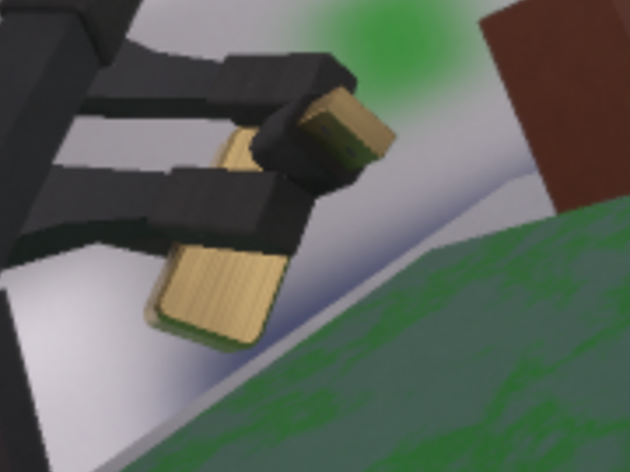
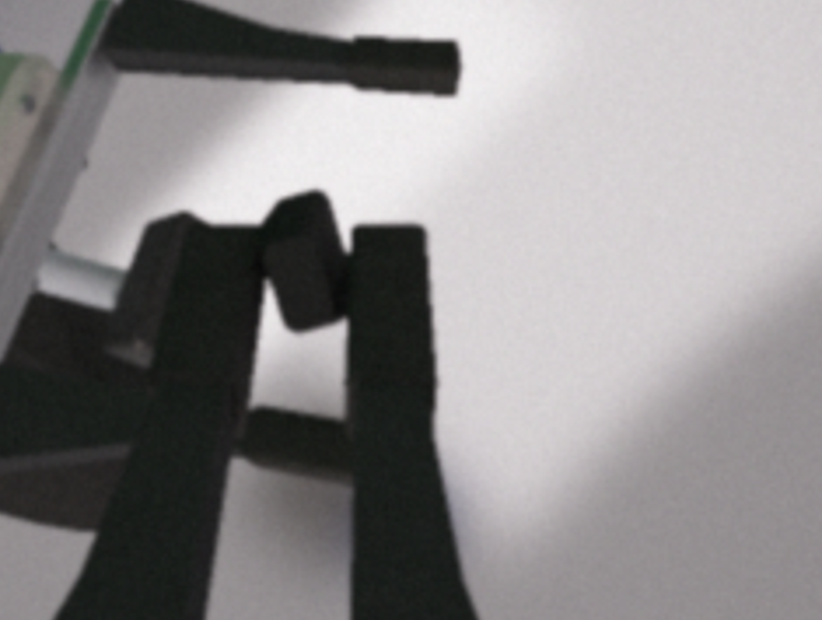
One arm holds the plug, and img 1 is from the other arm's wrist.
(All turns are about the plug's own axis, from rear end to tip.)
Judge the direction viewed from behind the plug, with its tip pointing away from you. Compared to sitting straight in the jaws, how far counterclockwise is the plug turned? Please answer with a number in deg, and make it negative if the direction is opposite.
16.2
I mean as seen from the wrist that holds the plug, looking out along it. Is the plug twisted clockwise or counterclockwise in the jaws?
counterclockwise
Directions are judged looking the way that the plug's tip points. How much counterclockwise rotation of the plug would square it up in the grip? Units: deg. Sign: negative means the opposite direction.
-16.2
